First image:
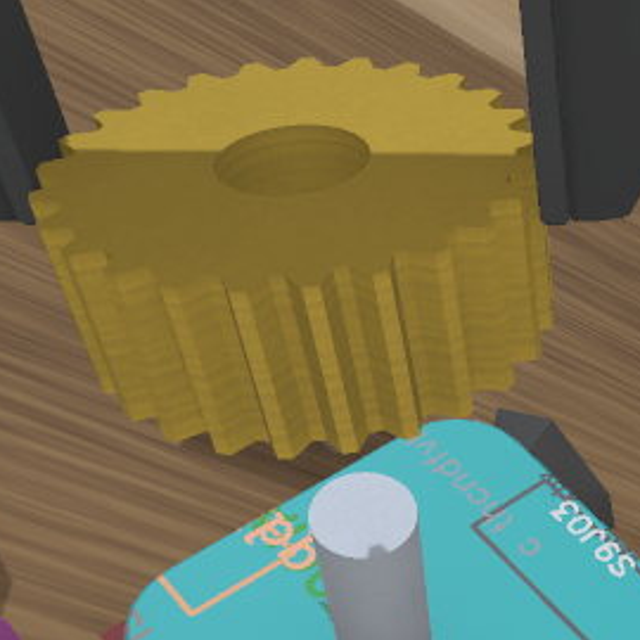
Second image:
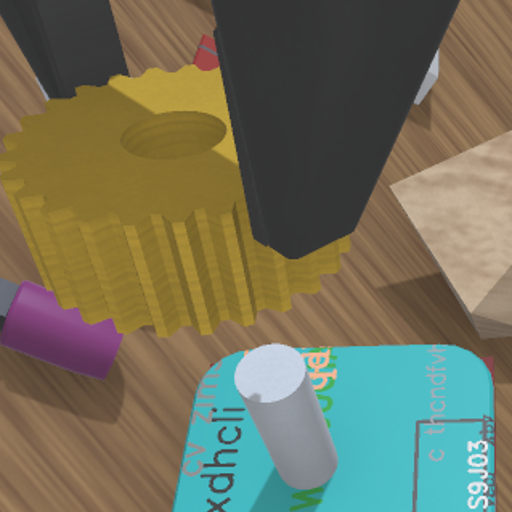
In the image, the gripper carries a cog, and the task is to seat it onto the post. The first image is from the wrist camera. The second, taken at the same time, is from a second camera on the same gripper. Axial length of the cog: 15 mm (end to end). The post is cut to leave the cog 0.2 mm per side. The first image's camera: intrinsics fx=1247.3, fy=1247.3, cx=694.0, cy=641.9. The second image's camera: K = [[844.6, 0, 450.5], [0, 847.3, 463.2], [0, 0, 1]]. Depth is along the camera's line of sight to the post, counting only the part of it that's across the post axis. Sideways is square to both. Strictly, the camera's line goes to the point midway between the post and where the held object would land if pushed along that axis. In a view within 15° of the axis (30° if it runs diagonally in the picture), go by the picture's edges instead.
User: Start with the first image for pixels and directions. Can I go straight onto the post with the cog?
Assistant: No. Tilt the cog's rear end 3° to the right and 13° toward the viewer, pivoting on its leading end. Shift the cog 2.2 mm away from the viewer. Then guide it straight on.
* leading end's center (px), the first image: [329, 317]
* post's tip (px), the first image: [363, 514]
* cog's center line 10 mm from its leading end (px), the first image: [305, 214]
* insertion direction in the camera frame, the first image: [-0.12, 0.51, 0.85]
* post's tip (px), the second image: [270, 372]
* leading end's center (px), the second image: [200, 241]
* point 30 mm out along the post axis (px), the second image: [216, 244]
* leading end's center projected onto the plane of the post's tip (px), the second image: [262, 382]
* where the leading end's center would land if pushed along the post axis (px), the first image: [366, 529]
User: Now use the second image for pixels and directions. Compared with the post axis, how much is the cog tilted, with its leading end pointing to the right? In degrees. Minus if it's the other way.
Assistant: -9
